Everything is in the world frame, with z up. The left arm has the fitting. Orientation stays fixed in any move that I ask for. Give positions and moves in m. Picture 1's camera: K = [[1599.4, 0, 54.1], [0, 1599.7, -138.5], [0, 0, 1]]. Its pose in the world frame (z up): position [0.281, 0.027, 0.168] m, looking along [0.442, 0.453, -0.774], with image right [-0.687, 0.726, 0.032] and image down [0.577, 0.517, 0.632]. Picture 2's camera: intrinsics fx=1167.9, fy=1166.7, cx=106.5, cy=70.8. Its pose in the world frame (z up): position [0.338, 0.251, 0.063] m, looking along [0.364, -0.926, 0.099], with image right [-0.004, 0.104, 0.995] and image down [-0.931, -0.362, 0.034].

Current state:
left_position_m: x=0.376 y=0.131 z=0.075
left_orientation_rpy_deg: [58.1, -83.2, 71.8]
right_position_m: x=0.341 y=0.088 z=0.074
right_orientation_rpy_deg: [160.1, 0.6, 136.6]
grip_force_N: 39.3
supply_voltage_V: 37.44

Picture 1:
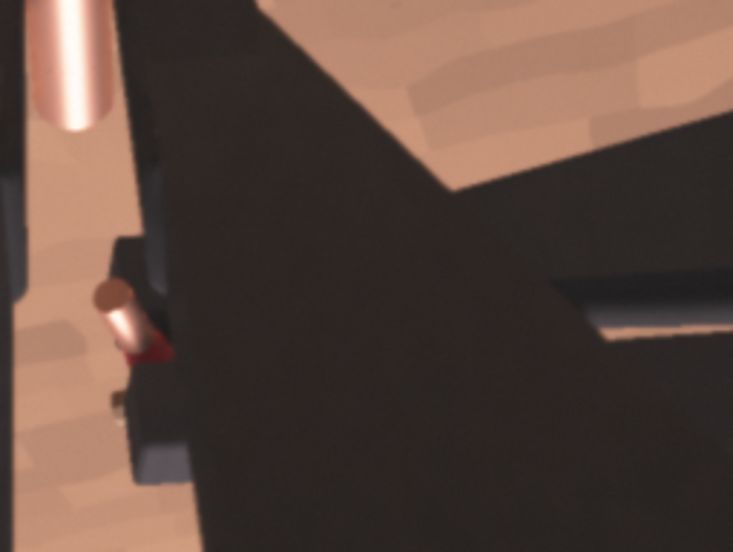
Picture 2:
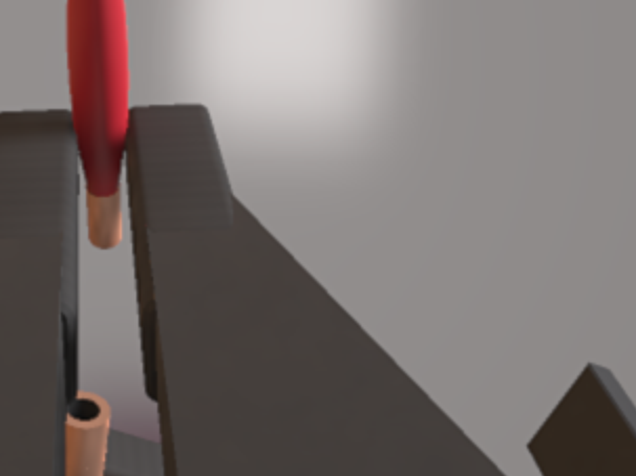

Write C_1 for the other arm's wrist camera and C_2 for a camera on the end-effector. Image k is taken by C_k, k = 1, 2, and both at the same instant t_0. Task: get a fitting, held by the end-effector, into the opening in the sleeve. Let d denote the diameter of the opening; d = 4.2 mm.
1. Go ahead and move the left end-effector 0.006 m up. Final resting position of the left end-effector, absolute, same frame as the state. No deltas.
x=0.376 y=0.131 z=0.081
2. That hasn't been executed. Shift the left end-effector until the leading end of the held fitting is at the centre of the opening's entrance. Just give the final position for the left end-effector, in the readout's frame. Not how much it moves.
x=0.359 y=0.110 z=0.074
